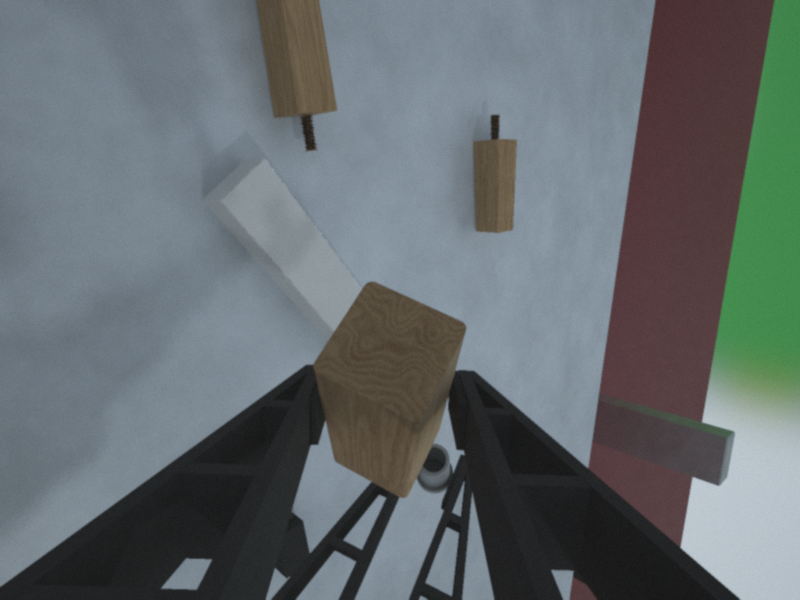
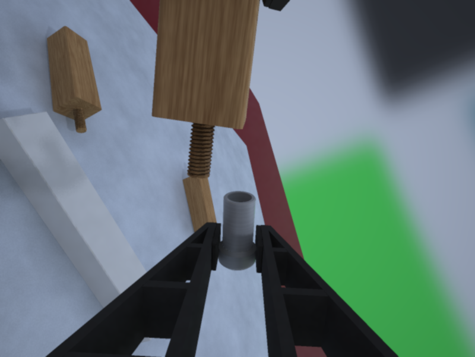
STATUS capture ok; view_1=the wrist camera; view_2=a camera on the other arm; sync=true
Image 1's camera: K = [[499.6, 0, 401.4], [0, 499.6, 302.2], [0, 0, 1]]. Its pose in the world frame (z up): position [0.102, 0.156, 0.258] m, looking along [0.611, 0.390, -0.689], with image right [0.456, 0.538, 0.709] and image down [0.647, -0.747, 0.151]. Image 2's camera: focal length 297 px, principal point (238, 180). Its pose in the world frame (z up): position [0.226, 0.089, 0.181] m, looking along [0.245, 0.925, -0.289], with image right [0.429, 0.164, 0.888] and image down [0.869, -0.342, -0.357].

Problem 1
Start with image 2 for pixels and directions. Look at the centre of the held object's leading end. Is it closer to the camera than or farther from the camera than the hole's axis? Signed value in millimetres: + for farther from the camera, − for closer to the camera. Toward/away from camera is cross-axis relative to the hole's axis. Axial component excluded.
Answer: -6.6
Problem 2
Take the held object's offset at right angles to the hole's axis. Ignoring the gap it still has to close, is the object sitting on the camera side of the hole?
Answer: Yes
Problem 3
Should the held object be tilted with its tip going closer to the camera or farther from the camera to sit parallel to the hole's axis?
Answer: farther
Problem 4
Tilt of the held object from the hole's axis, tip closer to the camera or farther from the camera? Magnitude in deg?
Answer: closer, 2 degrees
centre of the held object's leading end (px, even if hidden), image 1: (387, 456)
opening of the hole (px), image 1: (433, 459)
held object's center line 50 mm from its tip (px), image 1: (389, 412)
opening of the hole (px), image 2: (239, 196)
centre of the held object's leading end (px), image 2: (198, 175)
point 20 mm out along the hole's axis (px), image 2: (241, 145)
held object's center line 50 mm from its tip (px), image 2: (214, 12)
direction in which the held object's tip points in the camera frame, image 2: [-0.13, 0.94, 0.31]
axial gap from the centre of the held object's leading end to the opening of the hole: 10.8 mm
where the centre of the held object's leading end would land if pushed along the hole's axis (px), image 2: (198, 203)
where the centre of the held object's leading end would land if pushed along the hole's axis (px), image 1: (389, 463)
